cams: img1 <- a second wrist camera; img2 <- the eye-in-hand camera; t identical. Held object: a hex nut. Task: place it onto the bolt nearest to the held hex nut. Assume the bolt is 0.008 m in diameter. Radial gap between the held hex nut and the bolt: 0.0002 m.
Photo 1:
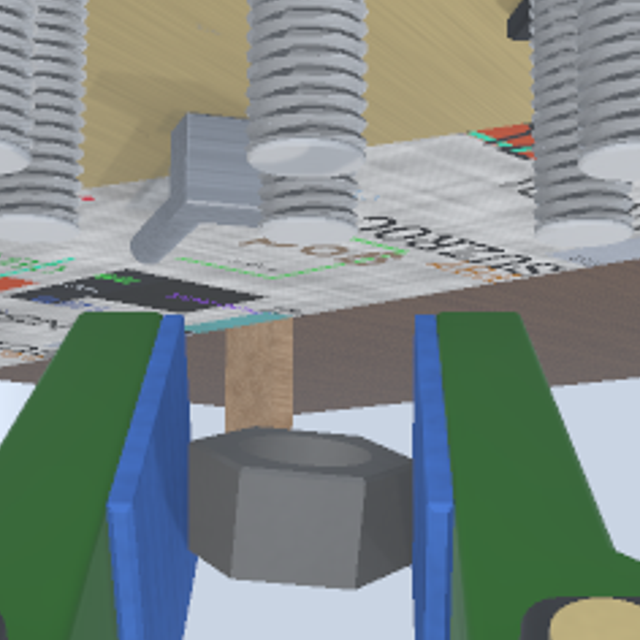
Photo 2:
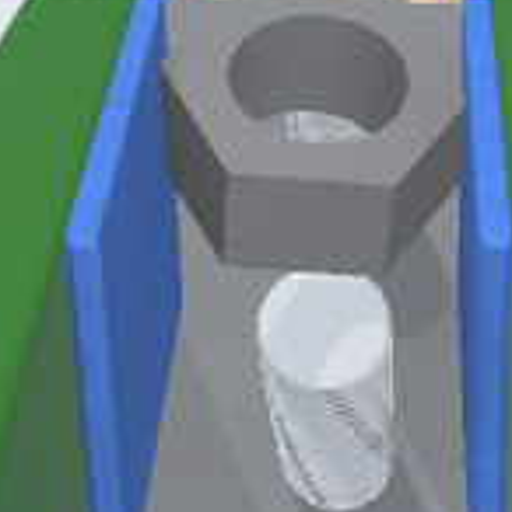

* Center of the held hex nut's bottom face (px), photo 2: (309, 173)
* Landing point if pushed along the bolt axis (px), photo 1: (307, 167)
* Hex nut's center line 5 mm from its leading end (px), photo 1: (298, 527)
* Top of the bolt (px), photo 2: (323, 324)
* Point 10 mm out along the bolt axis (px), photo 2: (316, 259)
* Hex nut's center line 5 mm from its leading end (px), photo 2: (316, 103)

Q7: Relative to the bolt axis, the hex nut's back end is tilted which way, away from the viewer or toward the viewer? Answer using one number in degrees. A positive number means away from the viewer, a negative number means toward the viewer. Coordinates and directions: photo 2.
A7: 16

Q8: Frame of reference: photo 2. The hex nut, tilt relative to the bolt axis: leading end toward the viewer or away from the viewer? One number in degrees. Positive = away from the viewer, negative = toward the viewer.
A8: -16

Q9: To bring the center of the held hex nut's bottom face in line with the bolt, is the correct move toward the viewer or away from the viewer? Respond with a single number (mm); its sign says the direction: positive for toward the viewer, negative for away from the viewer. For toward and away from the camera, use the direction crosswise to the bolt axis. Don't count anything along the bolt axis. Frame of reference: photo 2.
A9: 1.1

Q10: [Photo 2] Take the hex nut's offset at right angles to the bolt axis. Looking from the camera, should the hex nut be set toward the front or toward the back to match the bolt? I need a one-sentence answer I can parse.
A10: It should be set toward the front.
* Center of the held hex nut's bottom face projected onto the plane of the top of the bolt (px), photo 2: (323, 306)
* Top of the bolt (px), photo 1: (306, 162)

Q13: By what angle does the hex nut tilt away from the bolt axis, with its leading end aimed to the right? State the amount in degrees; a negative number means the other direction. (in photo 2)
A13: -8

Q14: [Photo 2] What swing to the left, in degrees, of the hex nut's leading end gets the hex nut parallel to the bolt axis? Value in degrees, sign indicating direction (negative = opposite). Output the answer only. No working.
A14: -8
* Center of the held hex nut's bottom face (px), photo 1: (305, 450)
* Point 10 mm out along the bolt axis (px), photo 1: (305, 315)
